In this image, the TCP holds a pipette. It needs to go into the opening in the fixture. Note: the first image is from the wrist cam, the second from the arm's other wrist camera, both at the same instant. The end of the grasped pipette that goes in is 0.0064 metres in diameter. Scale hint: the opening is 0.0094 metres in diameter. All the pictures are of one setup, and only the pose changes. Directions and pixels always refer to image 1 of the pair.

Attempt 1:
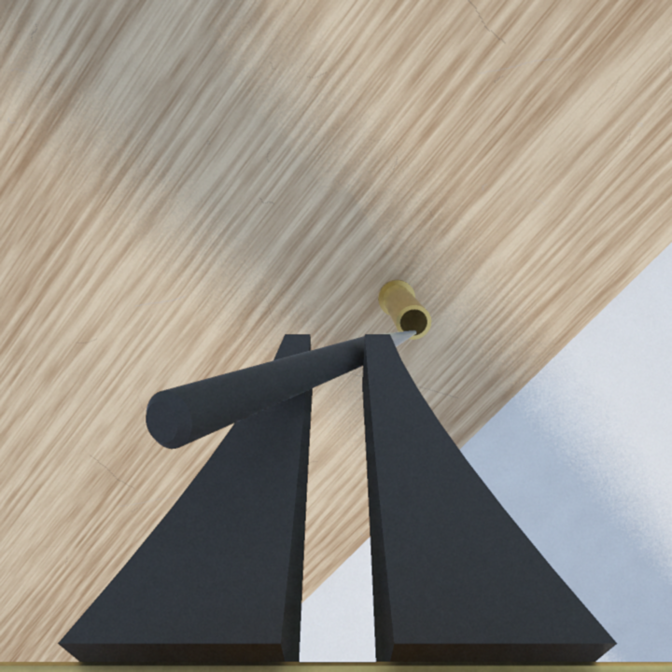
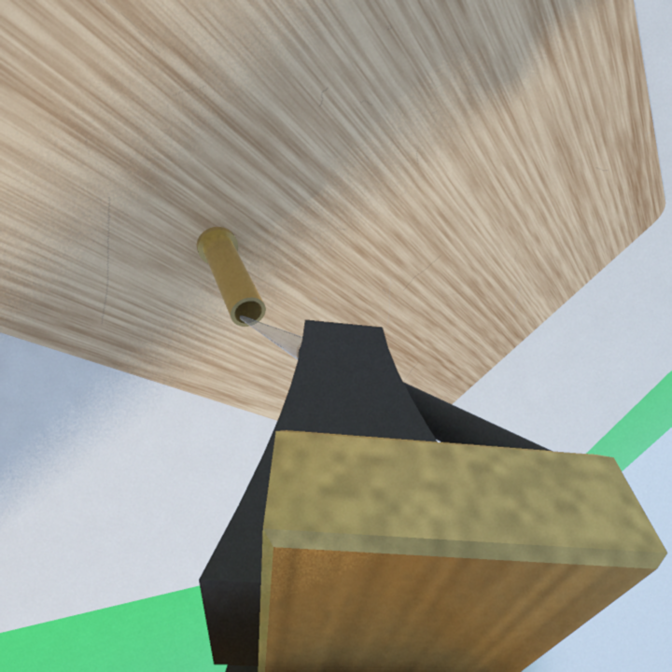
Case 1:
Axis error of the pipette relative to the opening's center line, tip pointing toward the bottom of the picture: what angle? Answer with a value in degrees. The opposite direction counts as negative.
9

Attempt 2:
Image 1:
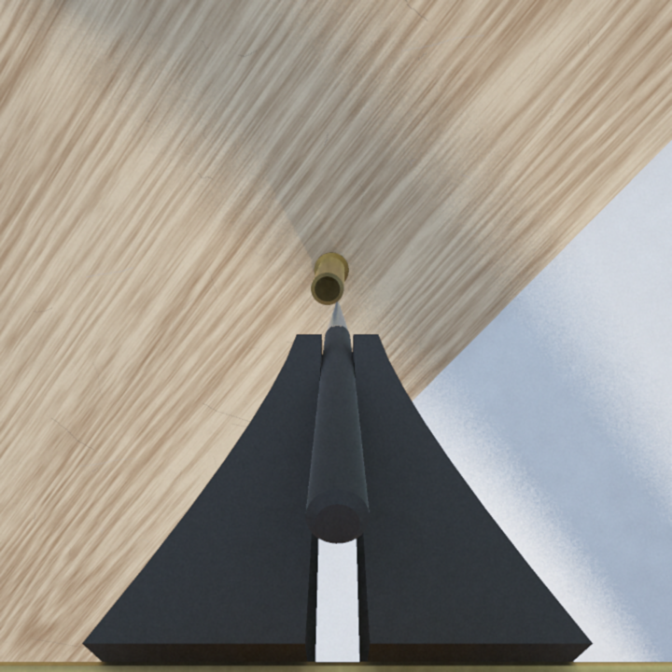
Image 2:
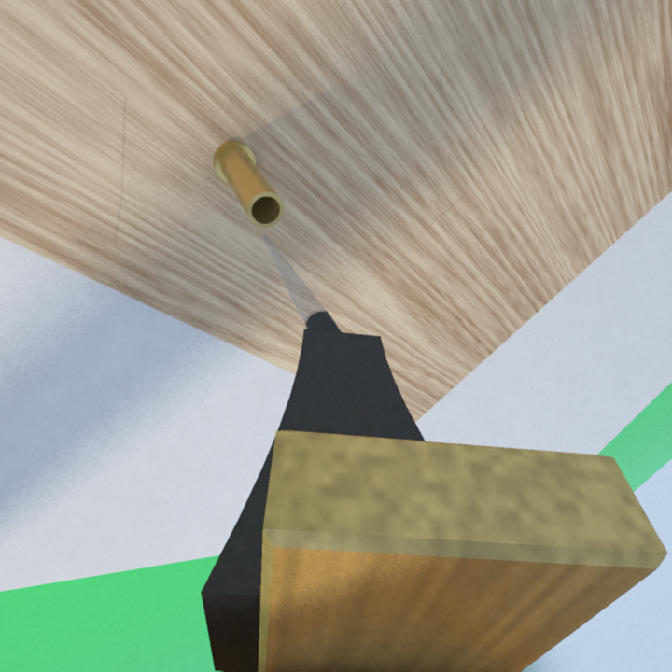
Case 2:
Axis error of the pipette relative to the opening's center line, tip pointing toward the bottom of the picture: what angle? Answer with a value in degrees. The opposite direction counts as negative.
2

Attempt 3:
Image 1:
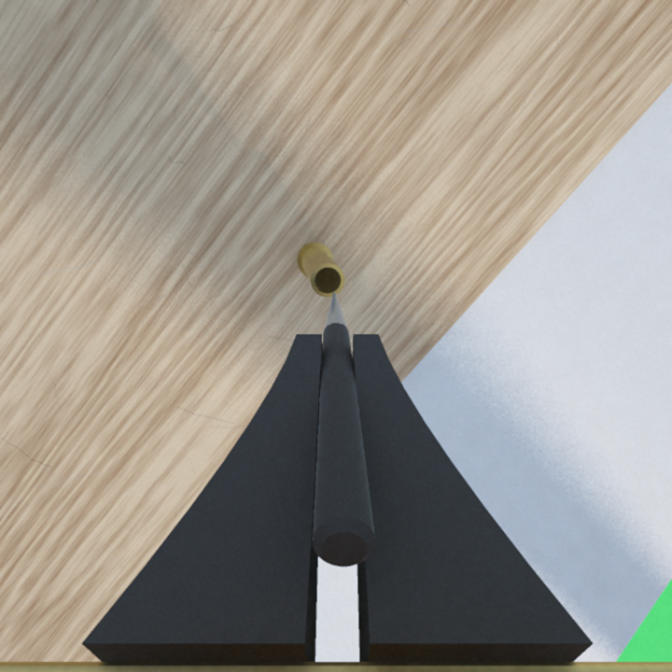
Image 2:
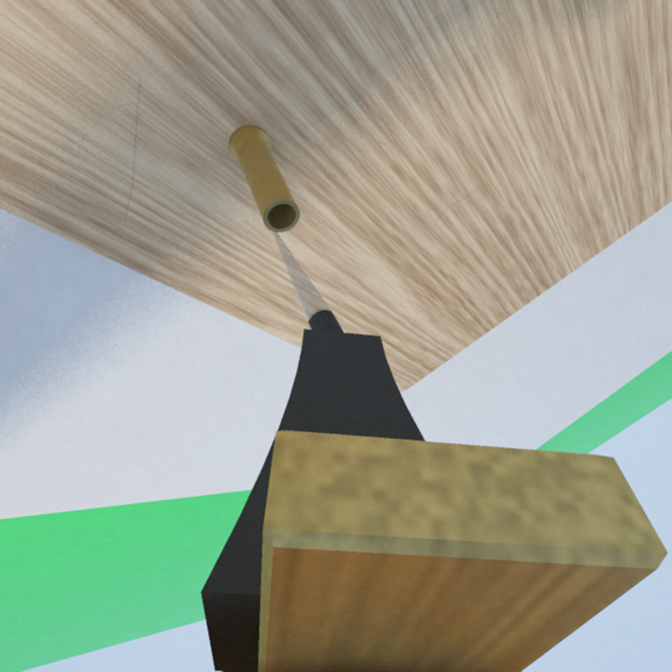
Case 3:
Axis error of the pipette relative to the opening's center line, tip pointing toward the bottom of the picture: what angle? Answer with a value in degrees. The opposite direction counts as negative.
0

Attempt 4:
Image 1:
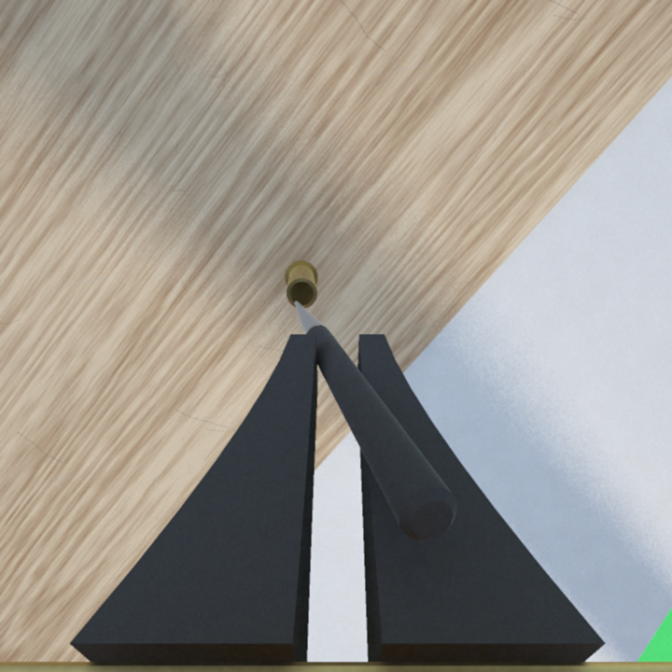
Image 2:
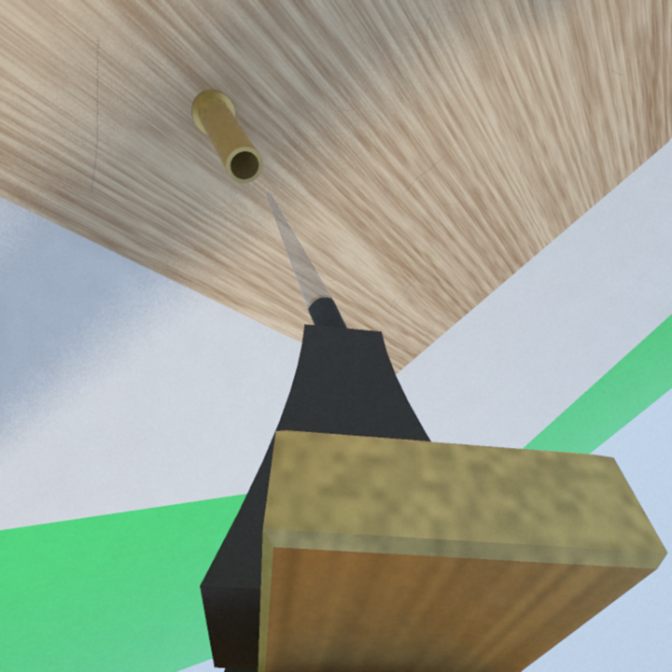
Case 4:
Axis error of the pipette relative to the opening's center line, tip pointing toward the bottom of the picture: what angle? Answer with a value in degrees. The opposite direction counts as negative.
0

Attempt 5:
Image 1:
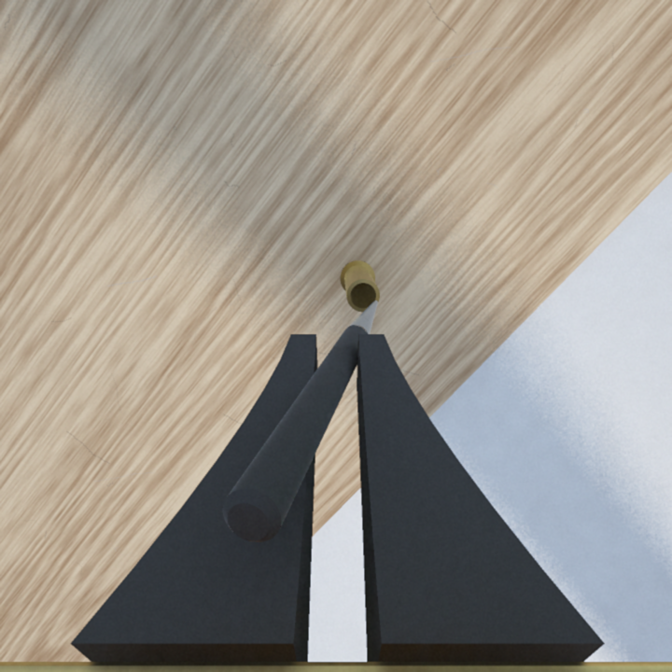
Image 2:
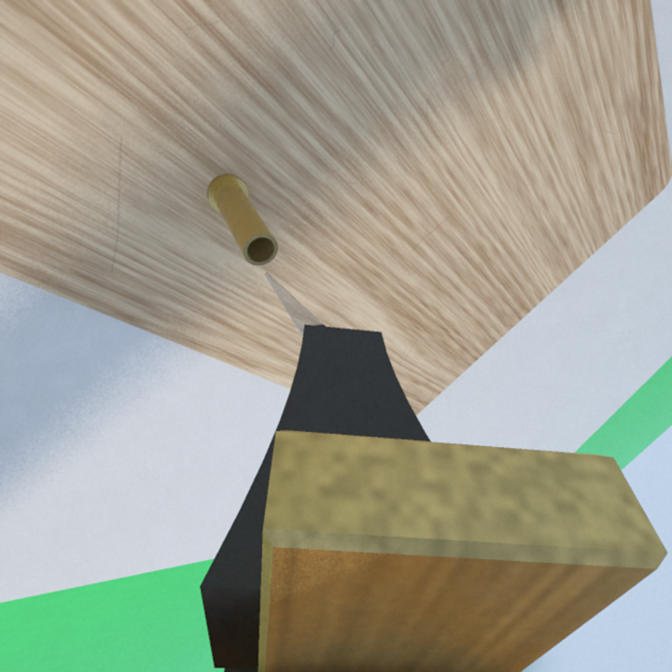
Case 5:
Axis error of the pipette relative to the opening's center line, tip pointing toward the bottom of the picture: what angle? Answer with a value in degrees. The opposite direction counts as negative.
-1

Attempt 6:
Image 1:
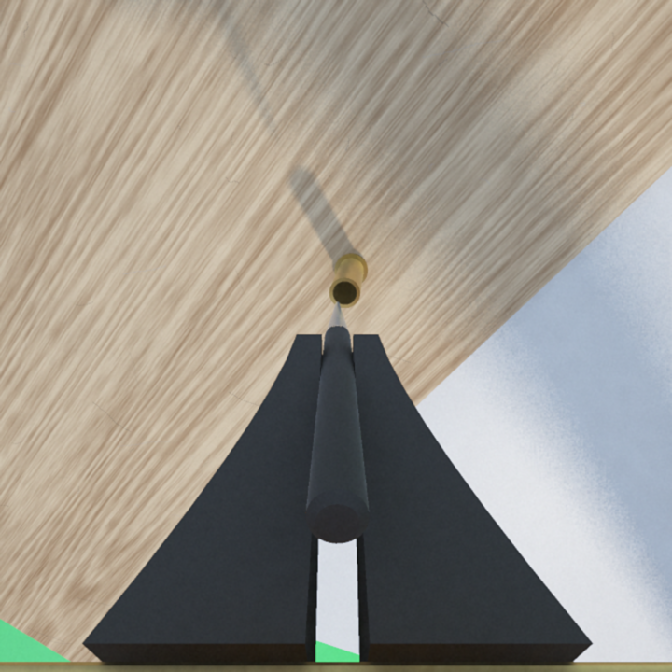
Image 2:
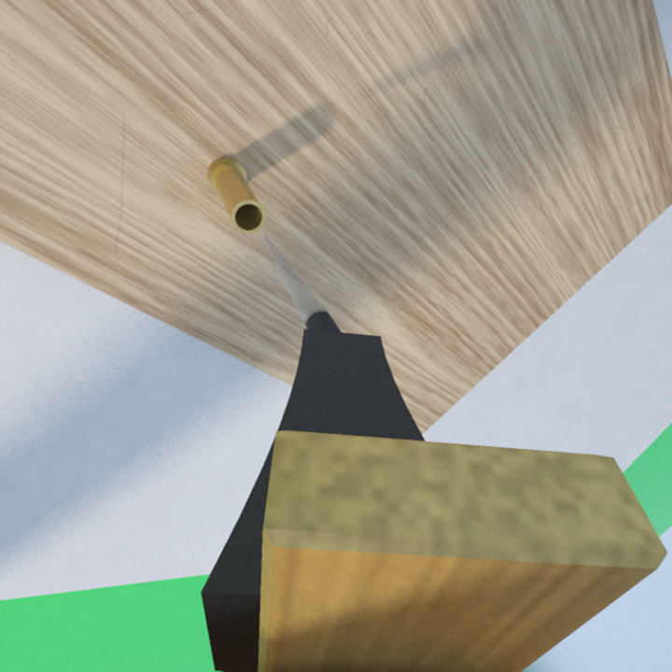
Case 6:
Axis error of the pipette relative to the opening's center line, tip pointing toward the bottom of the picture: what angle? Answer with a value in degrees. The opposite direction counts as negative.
4
